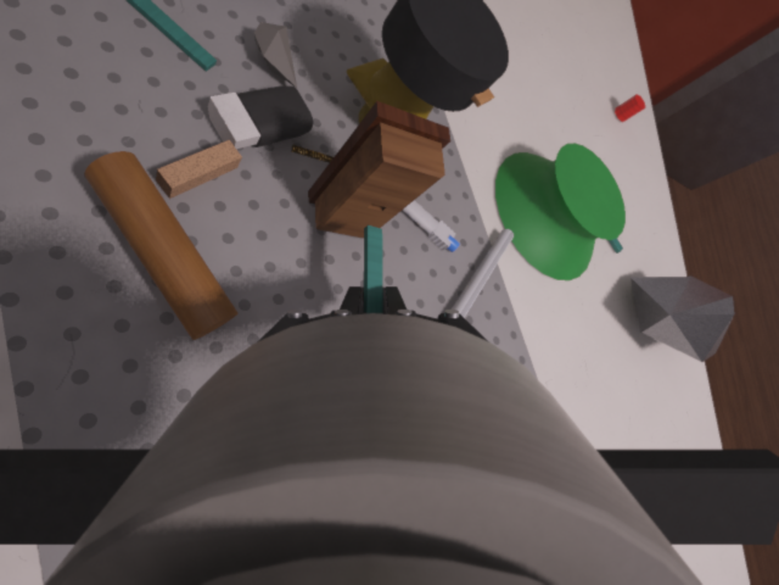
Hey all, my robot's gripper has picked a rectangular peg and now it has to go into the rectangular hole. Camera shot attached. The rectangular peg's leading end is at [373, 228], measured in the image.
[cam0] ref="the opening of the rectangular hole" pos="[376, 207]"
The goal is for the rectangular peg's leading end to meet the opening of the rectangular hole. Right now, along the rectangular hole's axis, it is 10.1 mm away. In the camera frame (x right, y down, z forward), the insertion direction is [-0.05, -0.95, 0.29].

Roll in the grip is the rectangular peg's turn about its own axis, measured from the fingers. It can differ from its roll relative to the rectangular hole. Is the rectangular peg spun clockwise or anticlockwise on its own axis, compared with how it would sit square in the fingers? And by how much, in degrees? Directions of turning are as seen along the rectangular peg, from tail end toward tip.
Hard to tell from this view: probably between 50.0 deg clockwise and 17.0 deg clockwise. I'd look again from closer, or from another side.
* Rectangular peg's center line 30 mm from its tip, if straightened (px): [376, 292]
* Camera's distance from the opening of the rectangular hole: 20.0 cm
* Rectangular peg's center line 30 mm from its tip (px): [373, 292]
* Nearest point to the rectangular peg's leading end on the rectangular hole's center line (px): [378, 228]
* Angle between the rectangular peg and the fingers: 54.9 deg
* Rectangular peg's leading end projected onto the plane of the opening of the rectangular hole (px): [372, 207]

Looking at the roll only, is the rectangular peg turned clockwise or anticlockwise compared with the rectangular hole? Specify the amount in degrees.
Hard to tell from this view: somewhere between 17.0 deg clockwise and 16.0 deg anticlockwise. A closer look or another angle would help.

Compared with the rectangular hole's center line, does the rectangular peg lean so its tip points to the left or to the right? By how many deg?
Right, 2.8 deg

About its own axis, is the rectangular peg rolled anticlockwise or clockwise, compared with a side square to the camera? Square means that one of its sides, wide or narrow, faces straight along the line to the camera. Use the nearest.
Clockwise
